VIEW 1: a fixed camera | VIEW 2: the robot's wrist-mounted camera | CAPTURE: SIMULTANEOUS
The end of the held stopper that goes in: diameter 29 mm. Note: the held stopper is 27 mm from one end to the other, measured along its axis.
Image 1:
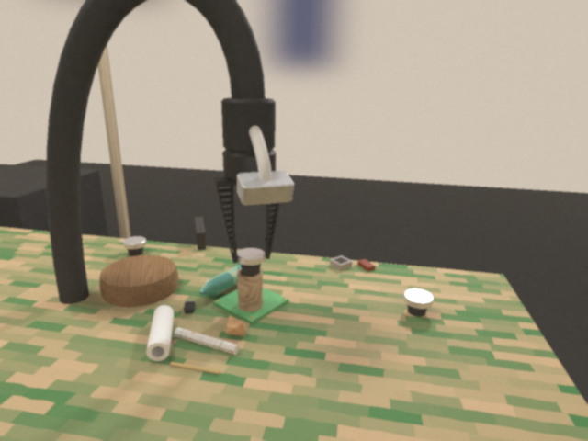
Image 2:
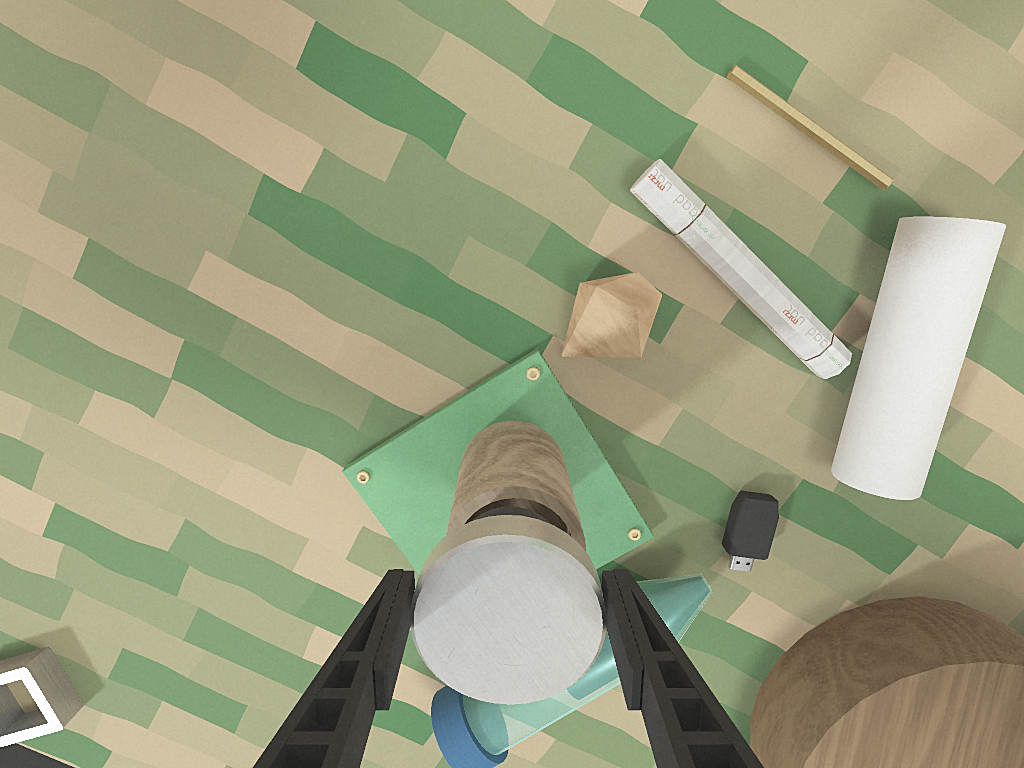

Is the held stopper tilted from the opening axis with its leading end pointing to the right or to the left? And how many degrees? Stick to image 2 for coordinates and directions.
right, 1.4°
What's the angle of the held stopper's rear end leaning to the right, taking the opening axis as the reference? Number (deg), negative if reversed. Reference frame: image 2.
-1.4
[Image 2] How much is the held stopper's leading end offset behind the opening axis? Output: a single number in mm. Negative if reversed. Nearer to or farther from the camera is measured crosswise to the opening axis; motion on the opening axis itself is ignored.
-0.5
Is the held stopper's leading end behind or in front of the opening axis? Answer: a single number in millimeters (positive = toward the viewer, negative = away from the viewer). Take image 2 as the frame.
0.5
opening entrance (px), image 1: (249, 271)
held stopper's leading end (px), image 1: (250, 270)
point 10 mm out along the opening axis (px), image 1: (249, 265)
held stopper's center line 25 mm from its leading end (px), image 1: (250, 254)
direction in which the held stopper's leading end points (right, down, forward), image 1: [-0.04, 0.95, 0.31]
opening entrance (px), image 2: (514, 552)
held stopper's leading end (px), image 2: (510, 554)
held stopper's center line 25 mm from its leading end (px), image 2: (508, 620)
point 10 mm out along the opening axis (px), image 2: (515, 575)
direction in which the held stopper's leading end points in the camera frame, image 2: [0.02, -0.25, 0.97]
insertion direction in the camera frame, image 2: [0.00, -0.24, 0.97]
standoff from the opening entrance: 1.5 mm
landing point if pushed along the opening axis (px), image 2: (510, 551)
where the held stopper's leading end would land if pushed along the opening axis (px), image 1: (250, 271)
